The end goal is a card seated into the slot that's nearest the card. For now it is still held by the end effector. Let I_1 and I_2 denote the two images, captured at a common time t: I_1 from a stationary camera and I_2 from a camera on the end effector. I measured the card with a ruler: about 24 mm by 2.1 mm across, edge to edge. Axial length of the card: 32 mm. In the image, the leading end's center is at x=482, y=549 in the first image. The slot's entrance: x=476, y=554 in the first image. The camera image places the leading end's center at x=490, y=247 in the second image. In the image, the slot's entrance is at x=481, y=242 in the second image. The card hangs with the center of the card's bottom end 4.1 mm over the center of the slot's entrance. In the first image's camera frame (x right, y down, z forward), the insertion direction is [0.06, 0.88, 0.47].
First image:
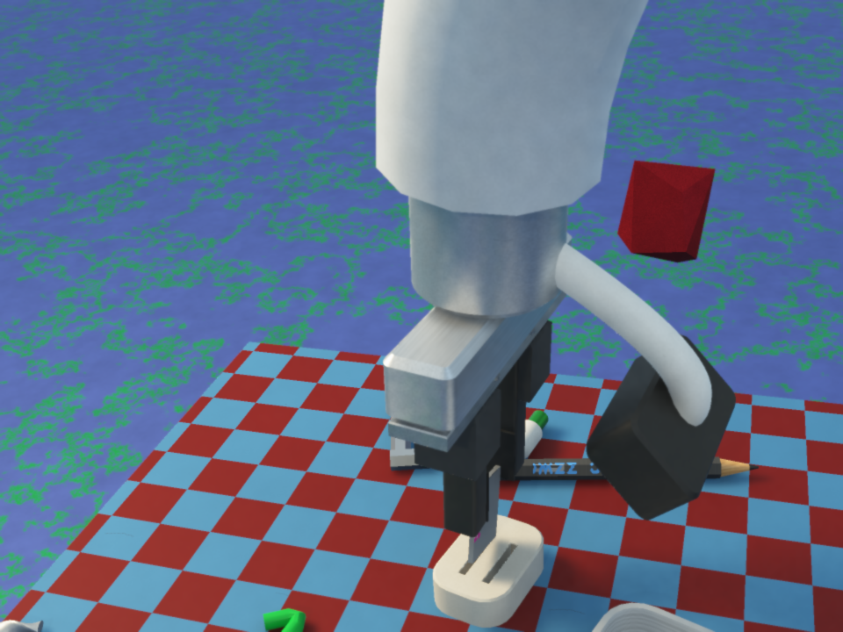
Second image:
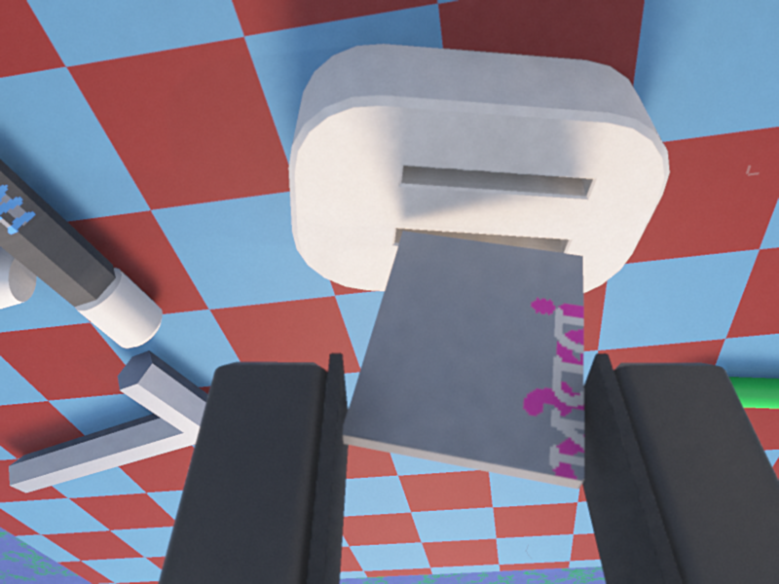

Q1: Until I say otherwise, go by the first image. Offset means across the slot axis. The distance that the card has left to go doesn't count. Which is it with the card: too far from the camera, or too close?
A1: Too close to the camera, 1.6 mm.
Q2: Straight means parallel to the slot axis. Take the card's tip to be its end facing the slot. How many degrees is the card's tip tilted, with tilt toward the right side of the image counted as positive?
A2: -5°
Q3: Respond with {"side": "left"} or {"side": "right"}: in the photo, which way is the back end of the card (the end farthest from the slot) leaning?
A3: {"side": "right"}
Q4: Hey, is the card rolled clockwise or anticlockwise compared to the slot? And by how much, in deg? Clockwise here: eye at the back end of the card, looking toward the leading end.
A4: anticlockwise, 5°
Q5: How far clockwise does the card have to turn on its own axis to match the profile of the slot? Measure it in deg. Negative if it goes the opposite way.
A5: 5
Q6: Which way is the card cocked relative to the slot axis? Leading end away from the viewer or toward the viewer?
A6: toward
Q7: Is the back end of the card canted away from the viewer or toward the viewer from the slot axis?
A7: away
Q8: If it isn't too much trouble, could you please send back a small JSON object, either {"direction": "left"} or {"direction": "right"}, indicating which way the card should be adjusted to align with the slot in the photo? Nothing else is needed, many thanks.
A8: {"direction": "left"}
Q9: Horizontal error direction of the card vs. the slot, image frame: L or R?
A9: R
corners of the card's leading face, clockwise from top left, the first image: x=491, y=535, x=496, y=536, x=472, y=564, x=467, y=562
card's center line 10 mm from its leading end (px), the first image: x=483, y=527
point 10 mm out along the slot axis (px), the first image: x=475, y=535
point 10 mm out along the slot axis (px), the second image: x=488, y=294
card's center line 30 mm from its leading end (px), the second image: x=460, y=443
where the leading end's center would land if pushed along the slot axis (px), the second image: x=487, y=227
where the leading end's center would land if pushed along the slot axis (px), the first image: x=482, y=557
